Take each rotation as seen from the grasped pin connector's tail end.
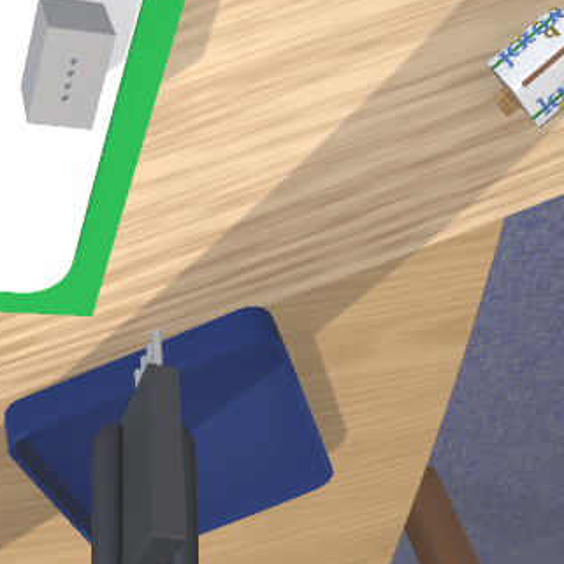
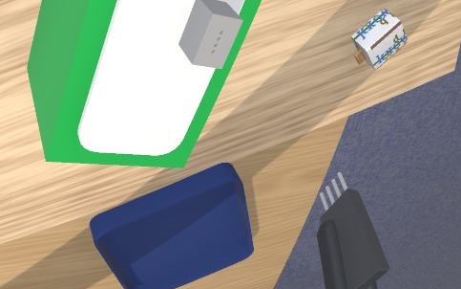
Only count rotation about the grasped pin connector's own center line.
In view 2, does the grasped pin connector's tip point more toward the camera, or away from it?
Away
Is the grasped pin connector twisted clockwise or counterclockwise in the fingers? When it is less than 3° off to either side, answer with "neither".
Clockwise
